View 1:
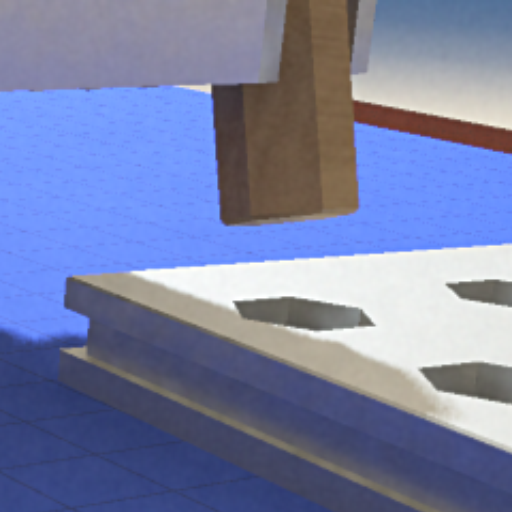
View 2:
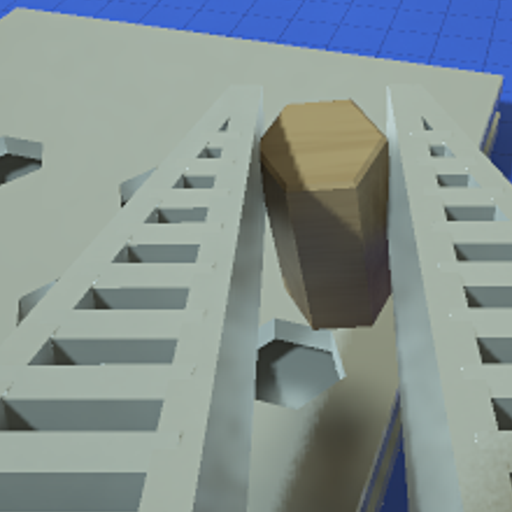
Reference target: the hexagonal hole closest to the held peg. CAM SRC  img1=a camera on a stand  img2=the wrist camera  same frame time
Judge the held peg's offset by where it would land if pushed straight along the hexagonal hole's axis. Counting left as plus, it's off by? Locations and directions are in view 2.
-9 mm
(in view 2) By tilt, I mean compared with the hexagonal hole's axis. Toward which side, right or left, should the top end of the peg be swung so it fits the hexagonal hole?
right
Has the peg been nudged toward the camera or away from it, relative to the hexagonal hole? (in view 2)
Away from it
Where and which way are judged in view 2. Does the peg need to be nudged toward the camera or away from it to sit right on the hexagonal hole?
Toward it
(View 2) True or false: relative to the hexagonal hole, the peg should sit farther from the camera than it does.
False
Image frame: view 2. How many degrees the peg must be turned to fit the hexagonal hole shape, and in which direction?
18.0° clockwise
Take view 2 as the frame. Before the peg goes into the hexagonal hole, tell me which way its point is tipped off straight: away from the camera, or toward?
Away
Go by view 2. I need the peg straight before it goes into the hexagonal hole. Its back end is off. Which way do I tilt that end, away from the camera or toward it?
Away from the camera.
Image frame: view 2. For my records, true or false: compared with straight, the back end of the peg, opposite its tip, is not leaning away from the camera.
True
